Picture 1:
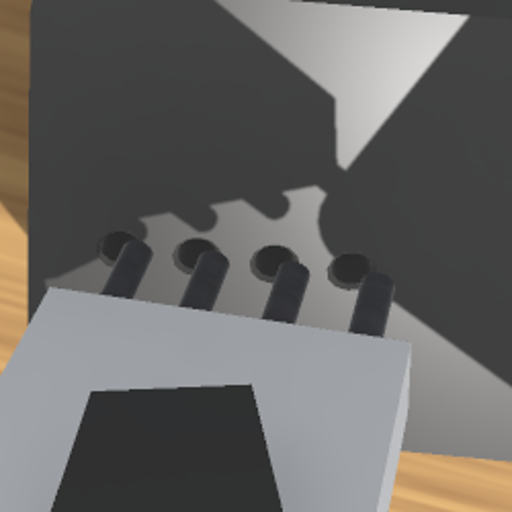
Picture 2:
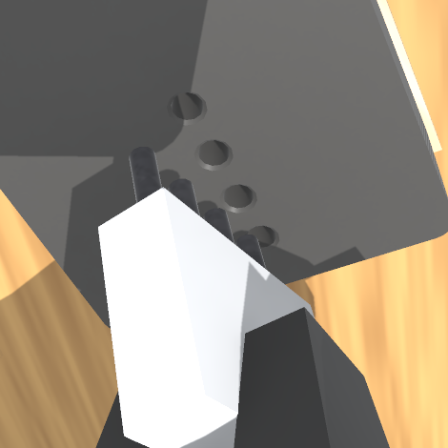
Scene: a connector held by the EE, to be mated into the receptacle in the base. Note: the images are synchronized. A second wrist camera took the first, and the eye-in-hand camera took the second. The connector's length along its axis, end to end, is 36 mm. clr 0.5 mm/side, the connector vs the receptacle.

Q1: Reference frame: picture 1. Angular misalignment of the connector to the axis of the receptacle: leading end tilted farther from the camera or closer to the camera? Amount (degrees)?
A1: 4.9° closer

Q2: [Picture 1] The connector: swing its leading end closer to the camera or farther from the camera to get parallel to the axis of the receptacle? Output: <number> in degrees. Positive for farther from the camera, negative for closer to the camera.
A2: 4.9

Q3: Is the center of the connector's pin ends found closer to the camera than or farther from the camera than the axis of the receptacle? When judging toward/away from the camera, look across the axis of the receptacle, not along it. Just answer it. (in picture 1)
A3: Closer

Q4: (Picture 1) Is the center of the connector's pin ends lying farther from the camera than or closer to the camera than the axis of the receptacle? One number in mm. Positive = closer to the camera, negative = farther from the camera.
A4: 3

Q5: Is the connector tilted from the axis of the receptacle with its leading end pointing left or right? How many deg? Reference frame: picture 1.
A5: 15.3° right

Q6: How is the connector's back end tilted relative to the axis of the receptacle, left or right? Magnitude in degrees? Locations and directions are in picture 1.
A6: 15.3° left

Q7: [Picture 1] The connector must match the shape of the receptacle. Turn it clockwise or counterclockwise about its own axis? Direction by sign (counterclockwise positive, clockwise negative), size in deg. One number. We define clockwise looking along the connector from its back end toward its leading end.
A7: -9.8

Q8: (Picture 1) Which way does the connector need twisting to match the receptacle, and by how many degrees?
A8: Clockwise, 9.8°
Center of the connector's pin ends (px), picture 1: [253, 267]
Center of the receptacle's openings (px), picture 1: [235, 260]
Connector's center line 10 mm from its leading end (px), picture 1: [226, 340]
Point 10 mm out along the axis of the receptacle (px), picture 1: [236, 324]
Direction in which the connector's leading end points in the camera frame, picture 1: [0.33, -0.63, 0.70]
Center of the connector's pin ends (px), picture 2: [198, 201]
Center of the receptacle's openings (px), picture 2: [226, 177]
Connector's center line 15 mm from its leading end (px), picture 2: [220, 296]
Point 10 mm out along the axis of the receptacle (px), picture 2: [225, 225]
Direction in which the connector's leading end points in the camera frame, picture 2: [-0.17, -0.72, 0.67]
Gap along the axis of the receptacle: 5 mm
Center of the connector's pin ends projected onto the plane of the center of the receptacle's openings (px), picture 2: [199, 178]
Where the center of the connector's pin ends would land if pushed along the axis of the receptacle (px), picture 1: [252, 236]
